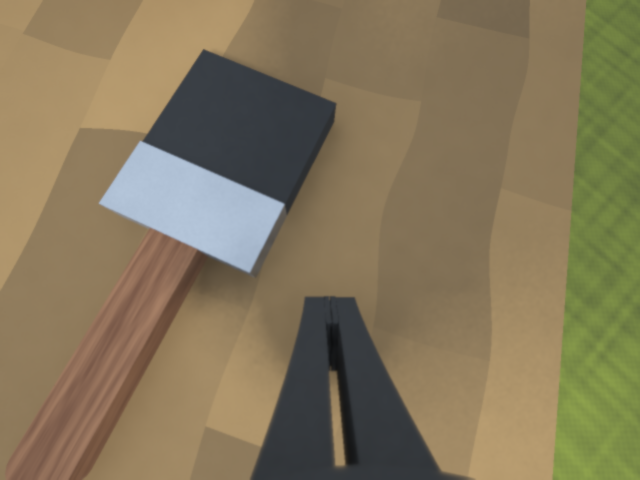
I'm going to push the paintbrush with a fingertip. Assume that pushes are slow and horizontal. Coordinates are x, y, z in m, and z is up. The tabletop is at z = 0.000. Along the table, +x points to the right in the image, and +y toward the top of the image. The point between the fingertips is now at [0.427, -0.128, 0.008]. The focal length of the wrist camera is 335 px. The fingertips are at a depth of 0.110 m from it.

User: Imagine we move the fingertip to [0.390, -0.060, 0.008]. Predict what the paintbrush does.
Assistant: It slides, and turns counterclockwise by about 25° (seen from above).

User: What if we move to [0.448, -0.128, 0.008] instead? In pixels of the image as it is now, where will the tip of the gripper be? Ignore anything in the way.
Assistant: [392, 318]
